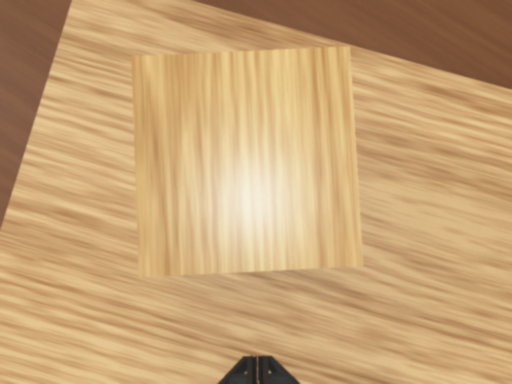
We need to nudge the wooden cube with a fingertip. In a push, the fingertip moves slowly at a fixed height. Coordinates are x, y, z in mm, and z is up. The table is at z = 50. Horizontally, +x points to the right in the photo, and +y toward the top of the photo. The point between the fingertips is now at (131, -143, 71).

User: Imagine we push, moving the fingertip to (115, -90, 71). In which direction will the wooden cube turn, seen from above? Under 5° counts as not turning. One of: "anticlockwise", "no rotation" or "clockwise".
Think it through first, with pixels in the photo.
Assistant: The push goes from (257, 361) to (216, 227).
In the photo, it goes mostly up.
The center of mass is at (248, 171).
The push's line passes left of the center of mass.
Pushing up, left of the center of mass, turns it clockwise.
Answer: clockwise
